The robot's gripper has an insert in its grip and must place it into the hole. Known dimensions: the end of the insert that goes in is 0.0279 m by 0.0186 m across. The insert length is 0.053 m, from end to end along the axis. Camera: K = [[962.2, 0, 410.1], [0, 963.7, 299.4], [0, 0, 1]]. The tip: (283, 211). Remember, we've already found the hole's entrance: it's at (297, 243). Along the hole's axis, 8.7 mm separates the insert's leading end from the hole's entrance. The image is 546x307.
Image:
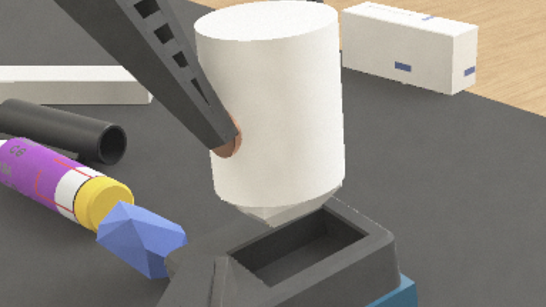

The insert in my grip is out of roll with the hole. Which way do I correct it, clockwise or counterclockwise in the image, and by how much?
Clockwise, by 9°.
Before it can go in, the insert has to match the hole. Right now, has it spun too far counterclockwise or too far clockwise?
counterclockwise
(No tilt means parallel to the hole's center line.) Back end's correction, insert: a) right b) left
b
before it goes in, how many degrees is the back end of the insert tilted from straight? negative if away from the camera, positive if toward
-4°
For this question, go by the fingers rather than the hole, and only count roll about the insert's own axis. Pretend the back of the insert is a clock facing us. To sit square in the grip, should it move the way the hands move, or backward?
It should move backward, 14°.
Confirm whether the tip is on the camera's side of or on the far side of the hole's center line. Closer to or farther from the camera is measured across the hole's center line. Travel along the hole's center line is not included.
Far side
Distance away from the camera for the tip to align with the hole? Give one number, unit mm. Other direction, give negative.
-4
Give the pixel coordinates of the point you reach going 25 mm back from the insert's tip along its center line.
(276, 126)
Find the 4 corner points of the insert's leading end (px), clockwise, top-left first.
(247, 215), (293, 196), (319, 207), (273, 228)
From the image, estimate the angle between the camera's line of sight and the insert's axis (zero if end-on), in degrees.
64
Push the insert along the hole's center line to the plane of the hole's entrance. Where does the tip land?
(289, 237)
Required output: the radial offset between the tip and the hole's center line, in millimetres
4
